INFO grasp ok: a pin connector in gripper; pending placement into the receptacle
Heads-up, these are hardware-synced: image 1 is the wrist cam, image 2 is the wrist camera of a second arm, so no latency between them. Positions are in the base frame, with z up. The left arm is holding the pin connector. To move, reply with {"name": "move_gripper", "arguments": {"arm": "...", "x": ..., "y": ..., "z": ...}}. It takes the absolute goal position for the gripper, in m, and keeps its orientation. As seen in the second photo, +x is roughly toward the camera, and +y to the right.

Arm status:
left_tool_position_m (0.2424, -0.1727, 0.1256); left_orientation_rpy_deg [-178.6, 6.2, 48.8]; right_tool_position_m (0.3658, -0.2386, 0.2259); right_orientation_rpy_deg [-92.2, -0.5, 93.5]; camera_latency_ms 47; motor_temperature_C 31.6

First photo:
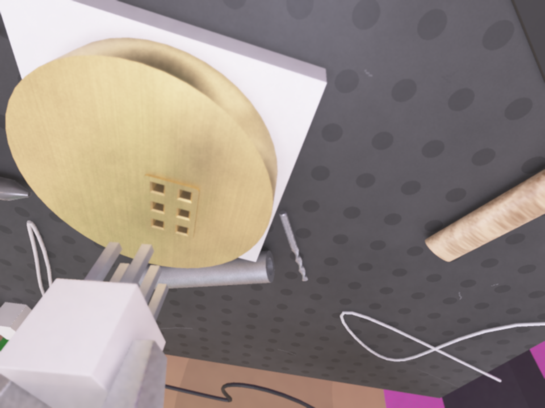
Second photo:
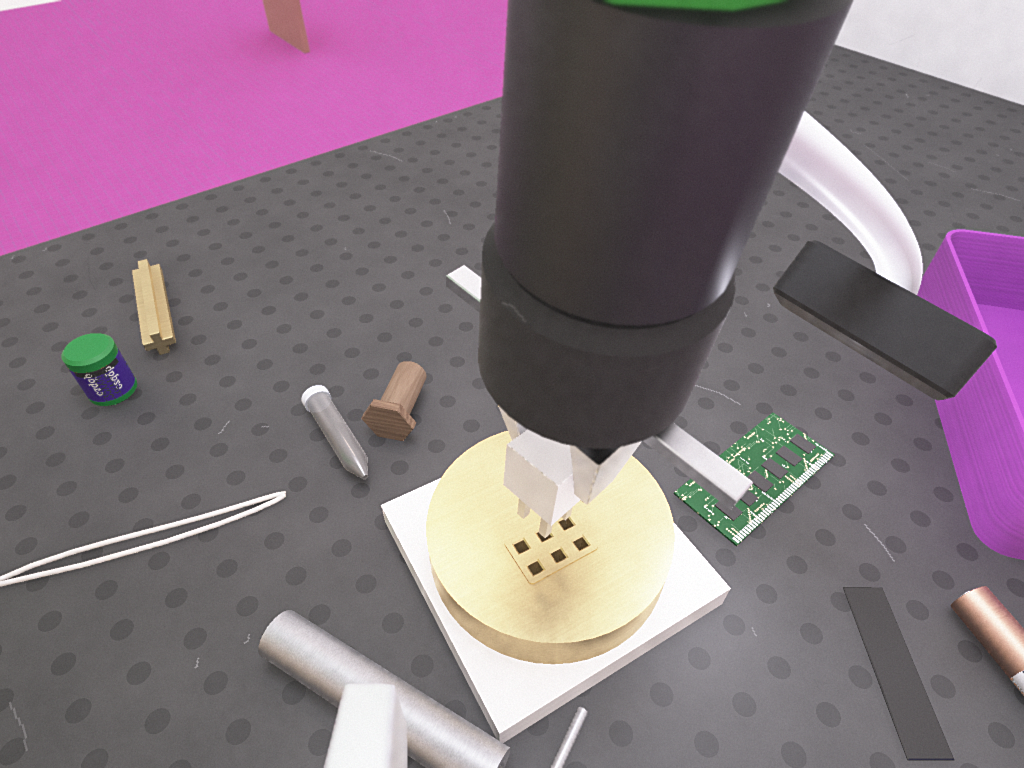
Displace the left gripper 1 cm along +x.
{"name": "move_gripper", "arguments": {"arm": "left", "x": 0.2524, "y": -0.1727, "z": 0.1256}}
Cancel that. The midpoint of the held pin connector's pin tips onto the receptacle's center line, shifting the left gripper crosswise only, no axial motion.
{"name": "move_gripper", "arguments": {"arm": "left", "x": 0.2421, "y": -0.1722, "z": 0.1256}}
